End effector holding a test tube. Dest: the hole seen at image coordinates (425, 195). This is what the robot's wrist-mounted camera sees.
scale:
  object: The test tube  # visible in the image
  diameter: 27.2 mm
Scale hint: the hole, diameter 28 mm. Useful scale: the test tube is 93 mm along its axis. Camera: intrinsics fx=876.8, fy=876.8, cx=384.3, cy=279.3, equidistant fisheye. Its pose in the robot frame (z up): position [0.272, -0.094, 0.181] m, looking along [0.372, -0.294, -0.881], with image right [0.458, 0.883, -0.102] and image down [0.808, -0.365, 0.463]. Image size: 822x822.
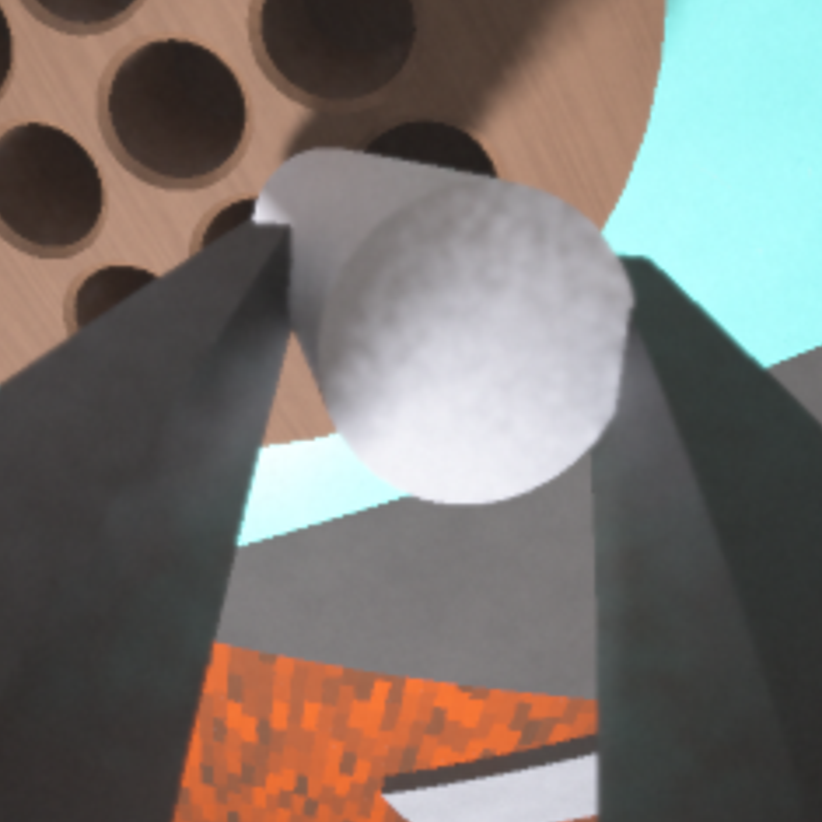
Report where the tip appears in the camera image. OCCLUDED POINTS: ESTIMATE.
(327, 221)

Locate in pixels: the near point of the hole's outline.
(446, 127)

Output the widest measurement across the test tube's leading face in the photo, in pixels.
133 px

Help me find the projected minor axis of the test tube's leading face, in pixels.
130 px

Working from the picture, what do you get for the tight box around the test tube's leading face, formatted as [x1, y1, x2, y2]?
[261, 155, 392, 286]

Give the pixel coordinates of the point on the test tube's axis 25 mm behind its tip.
(349, 239)

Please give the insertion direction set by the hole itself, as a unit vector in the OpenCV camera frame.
[0.10, -0.46, 0.88]

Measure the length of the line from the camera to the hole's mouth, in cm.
16.4 cm

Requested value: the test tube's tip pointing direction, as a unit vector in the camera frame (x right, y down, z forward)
[-0.20, -0.17, 0.96]

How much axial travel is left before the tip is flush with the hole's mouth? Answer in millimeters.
6.2 mm

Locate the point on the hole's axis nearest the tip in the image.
(423, 208)

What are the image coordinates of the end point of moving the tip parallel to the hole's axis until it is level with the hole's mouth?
(332, 208)

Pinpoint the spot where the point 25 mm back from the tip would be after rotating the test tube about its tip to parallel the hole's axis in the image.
(302, 285)

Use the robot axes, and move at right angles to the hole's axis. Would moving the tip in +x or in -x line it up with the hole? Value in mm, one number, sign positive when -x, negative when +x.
-5.0

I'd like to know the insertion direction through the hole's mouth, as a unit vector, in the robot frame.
[0.00, 0.00, -1.00]

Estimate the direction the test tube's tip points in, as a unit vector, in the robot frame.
[0.13, -0.40, -0.91]

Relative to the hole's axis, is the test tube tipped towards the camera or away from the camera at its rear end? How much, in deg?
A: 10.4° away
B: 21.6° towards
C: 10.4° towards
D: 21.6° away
B

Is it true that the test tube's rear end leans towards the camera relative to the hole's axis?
yes

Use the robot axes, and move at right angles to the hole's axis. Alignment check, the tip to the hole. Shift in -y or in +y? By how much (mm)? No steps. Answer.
+y, 17.1 mm

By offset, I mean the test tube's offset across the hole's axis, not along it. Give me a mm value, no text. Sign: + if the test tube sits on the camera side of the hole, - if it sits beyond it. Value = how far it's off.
-7.7

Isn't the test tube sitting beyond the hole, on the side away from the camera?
Yes

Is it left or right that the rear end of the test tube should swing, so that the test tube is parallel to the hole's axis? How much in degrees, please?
left, 12.1°

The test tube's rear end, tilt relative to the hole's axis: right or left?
right

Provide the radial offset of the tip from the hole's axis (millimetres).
17.8 mm
